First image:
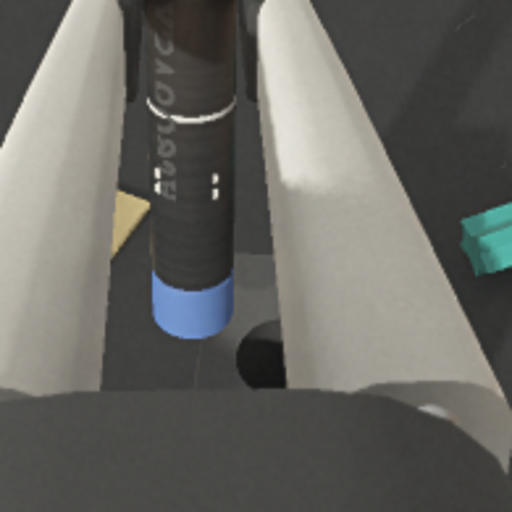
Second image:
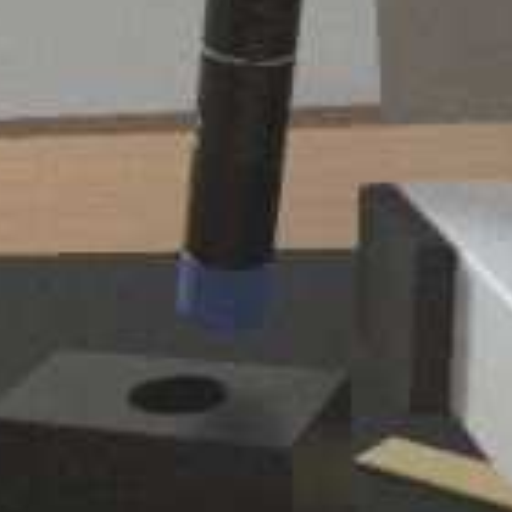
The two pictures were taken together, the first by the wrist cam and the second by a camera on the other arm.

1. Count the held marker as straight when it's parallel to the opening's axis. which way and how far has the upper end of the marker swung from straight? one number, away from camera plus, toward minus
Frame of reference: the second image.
-8°
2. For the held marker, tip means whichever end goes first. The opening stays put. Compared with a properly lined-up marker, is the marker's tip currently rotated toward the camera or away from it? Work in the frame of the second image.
The tip is rotated 8° away from the camera.
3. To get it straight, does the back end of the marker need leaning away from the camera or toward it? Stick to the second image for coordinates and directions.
Away from the camera
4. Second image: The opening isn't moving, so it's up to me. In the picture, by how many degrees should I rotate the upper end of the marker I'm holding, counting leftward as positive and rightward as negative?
9°
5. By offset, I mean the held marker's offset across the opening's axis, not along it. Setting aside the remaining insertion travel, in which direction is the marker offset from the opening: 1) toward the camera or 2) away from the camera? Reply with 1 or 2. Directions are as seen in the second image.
2
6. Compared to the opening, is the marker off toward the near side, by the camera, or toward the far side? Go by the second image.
Toward the far side, 16.0 mm.
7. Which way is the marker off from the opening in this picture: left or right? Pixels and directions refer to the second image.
right
